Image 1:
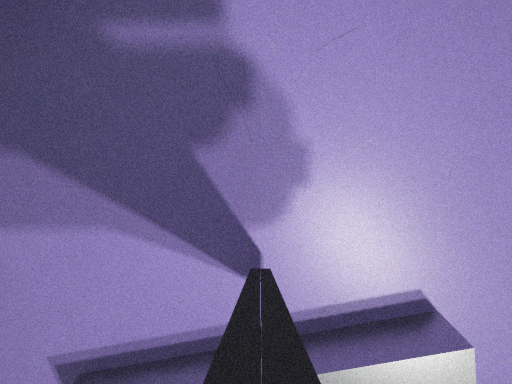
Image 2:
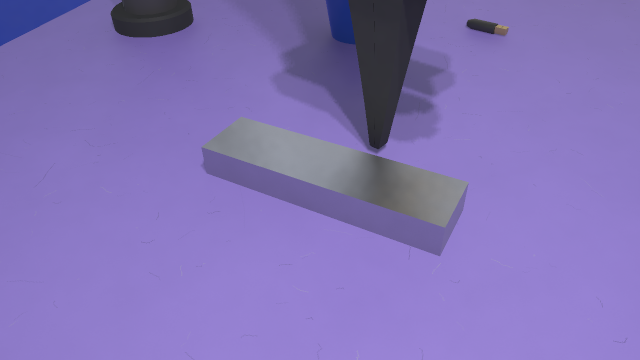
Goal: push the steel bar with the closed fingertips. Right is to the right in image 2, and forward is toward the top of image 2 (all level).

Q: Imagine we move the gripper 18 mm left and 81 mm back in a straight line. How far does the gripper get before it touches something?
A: About 28 mm
